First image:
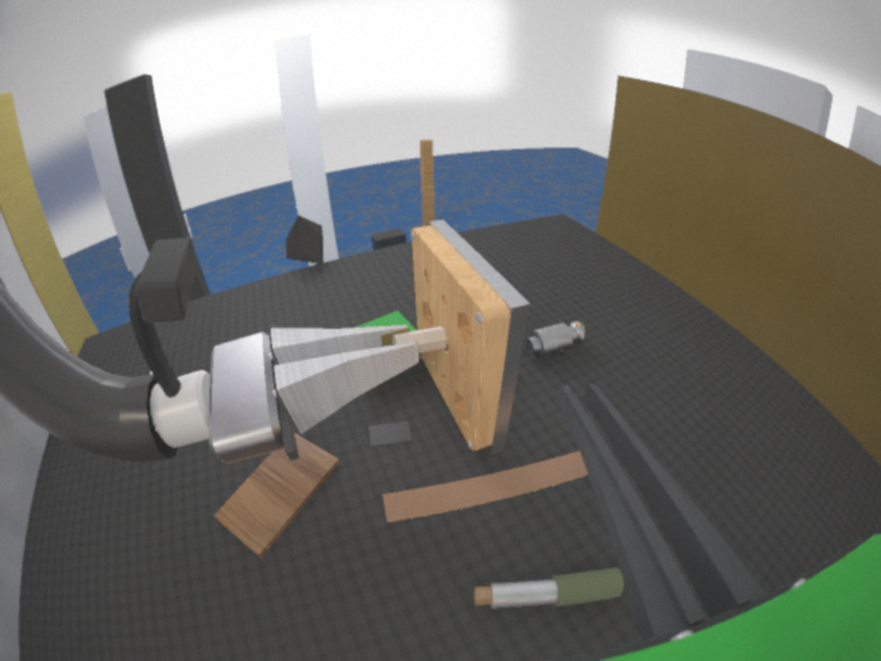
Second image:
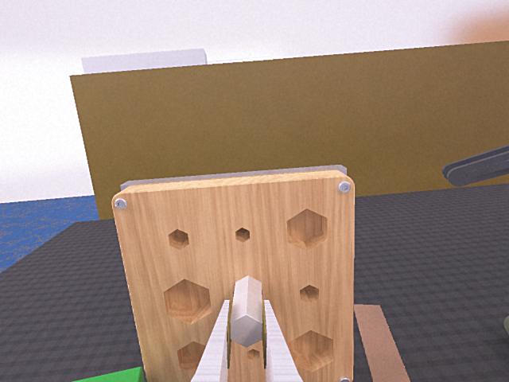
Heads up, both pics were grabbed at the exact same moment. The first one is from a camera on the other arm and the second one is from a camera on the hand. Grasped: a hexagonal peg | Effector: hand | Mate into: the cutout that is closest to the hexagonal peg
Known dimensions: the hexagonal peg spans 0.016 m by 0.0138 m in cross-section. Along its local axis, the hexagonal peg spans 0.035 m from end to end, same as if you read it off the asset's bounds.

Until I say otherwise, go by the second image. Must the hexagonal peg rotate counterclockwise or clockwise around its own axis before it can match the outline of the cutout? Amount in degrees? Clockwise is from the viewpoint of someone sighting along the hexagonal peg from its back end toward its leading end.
counterclockwise, 5°
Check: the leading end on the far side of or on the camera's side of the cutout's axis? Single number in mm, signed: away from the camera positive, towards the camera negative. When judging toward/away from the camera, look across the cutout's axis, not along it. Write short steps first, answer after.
The second image: leading end at [248, 288], cutout at [248, 298]
The first image: leading end at [443, 336], cutout at [444, 342]
Let g be the gap along the axis, d the offset away from the second image's camera, and s the offset to the right in the second image
s ≈ 0.1 mm
In the second image it looks -4.8 mm out along the axis: 0.57 g + 0.82 d = -4.8
In the first image it looks -0.6 mm out along the axis: 0.96 g + 0.21 d - 0.19 s = -0.6
Solving: g = 0.8 mm, d = -6.4 mm
Answer: -6.4
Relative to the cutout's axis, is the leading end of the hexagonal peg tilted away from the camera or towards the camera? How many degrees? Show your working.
Leading end at [248, 288]
30 mm back along its center line: [246, 323]
If it were straight, that would be at [248, 328]
The difference has a component of 4.4 px towards the camera
At about 1.94 px/mm, that's 4.4 / 1.94 = 2.3 mm
Its back end leans asin(2.3 / 30) = 4° that way, so its leading end points away from the camera
Answer: away, 4°
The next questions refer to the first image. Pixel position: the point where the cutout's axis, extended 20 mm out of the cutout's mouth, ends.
[418, 349]
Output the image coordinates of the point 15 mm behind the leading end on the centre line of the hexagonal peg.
[423, 340]
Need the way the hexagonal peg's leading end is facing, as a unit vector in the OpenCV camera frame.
[0.93, -0.17, 0.31]
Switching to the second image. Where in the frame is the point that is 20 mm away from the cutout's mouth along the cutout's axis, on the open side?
[248, 323]
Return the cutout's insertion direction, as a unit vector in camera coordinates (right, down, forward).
[0.01, -0.24, 0.97]
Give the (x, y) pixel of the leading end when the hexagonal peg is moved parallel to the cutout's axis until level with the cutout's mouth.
[248, 288]
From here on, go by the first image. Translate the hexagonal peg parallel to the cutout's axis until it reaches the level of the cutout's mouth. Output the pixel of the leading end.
[444, 336]
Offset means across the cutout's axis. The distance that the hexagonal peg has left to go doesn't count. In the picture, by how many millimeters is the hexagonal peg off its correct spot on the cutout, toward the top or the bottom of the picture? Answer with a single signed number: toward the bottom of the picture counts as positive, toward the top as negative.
-4.2 mm
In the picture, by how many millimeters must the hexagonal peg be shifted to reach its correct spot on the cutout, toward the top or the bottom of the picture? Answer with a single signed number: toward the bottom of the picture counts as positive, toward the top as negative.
+4.2 mm
